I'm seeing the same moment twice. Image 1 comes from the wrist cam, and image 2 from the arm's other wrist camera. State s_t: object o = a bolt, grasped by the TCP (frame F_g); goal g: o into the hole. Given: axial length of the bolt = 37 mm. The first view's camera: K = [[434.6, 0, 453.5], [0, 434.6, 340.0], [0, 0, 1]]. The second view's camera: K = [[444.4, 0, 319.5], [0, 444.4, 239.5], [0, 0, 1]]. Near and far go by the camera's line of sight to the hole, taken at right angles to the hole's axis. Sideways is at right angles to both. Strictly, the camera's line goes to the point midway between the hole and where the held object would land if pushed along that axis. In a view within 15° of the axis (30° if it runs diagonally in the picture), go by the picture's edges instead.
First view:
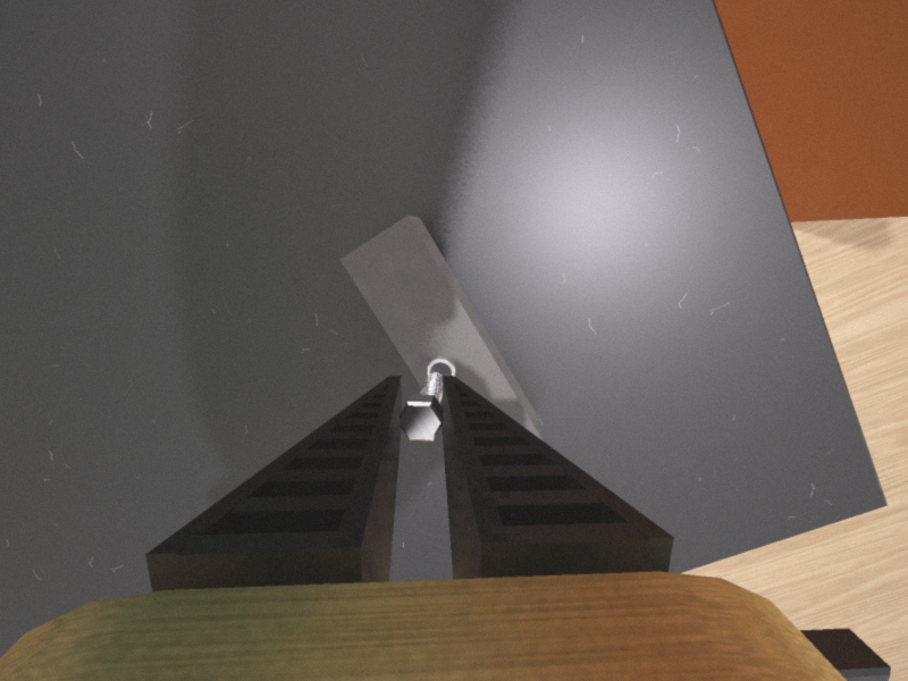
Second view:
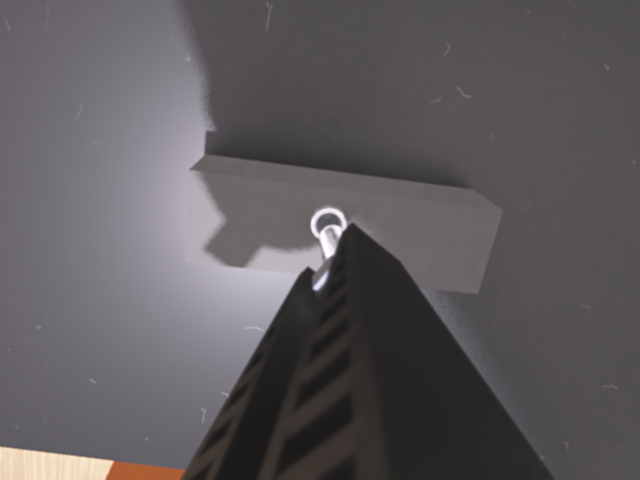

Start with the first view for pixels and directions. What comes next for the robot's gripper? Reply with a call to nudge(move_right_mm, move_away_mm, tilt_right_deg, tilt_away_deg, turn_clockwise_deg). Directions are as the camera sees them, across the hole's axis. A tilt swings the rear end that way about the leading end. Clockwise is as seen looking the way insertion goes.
nudge(0.4, -0.2, 0, 0, 0)
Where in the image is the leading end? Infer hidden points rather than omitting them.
(436, 382)
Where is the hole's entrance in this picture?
(440, 373)
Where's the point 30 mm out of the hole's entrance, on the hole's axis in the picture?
(430, 399)
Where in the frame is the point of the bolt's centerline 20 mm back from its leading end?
(428, 401)
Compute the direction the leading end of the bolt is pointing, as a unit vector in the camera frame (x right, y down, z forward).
[0.09, -0.23, 0.97]
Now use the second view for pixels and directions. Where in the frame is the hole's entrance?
(328, 225)
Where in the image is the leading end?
(332, 236)
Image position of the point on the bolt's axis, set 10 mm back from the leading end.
(334, 248)
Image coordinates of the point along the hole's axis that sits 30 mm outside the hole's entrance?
(336, 261)
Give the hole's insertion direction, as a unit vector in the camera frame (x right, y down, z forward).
[-0.05, -0.36, 0.93]
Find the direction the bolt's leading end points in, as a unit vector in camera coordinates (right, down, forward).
[-0.05, -0.36, 0.93]
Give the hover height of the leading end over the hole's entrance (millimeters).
11.6
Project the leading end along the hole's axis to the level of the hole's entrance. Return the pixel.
(329, 224)
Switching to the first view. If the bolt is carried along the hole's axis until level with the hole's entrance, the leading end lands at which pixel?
(439, 373)
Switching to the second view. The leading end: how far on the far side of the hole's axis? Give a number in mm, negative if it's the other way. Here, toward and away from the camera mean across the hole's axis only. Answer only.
-0.3
